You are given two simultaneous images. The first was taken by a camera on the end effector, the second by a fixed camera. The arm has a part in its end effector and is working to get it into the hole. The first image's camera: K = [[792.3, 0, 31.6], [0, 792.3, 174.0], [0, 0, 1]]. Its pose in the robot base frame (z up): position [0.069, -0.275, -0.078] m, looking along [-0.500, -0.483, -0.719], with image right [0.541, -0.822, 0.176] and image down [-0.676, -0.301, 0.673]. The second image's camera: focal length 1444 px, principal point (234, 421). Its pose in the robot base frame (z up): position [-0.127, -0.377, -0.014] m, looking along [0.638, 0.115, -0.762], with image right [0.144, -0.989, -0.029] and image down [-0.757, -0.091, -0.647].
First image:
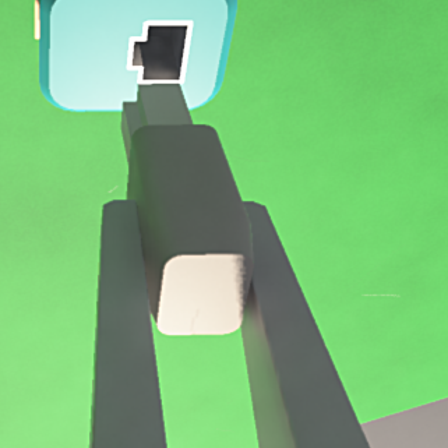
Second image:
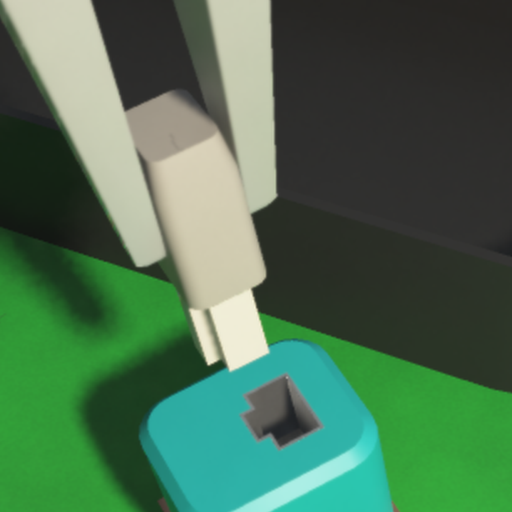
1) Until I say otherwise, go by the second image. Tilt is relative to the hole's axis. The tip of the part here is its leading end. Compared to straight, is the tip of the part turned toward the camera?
Yes
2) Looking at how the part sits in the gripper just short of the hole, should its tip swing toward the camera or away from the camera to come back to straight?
Its tip should swing 6° away from the camera.
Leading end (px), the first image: (155, 112)
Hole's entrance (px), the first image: (164, 53)
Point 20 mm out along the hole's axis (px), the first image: (178, 123)
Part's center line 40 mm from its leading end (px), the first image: (202, 290)
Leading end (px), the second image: (234, 341)
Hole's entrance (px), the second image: (282, 410)
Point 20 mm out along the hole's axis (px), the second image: (261, 334)
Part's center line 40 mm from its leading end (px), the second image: (168, 131)
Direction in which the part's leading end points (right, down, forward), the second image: [0.22, 0.66, 0.72]
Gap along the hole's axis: 0.019 m
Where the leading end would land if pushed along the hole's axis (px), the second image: (256, 414)
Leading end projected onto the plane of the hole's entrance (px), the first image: (143, 45)
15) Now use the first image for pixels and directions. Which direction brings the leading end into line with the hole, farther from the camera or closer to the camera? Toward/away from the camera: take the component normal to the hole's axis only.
Farther
